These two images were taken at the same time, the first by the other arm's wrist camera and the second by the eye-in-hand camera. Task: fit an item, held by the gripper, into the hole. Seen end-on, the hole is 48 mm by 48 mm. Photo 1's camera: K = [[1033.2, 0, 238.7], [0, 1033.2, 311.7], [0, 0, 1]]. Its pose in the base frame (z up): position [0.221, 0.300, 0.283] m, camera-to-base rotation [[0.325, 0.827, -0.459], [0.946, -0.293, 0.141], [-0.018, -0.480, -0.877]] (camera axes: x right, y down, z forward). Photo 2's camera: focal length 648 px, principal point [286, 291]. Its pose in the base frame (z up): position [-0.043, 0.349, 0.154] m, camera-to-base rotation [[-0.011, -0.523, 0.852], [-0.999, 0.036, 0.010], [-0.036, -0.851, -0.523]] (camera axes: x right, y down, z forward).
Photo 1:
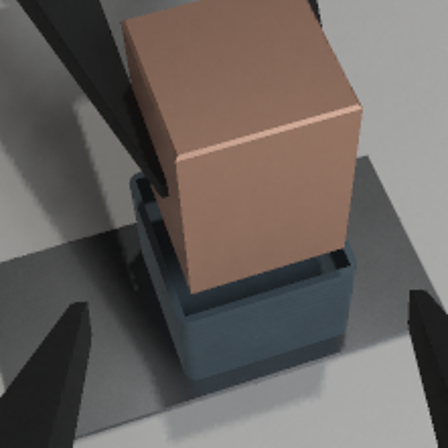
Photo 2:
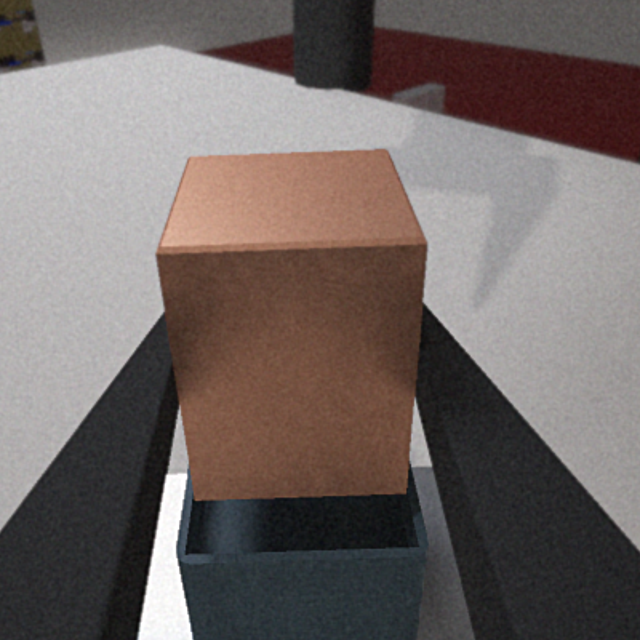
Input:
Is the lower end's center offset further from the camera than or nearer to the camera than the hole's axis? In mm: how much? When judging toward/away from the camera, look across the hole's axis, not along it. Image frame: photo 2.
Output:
2 mm further
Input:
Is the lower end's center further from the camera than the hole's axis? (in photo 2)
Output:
yes
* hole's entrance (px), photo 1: [240, 221]
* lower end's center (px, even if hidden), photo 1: [242, 208]
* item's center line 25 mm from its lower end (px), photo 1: [240, 152]
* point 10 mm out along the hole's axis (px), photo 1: [239, 201]
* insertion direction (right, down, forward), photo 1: [0.02, 0.48, 0.88]
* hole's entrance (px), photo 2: [298, 463]
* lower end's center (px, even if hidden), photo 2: [297, 426]
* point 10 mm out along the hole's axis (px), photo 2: [297, 431]
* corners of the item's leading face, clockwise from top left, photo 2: [216, 373], [375, 367], [401, 493], [199, 500]
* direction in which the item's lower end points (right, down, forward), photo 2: [0.04, 0.85, 0.52]
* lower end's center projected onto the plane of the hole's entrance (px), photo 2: [298, 455]
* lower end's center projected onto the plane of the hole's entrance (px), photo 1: [242, 228]
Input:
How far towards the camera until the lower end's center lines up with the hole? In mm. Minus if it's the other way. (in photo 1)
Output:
-2
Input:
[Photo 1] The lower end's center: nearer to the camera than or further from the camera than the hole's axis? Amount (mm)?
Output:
2 mm nearer
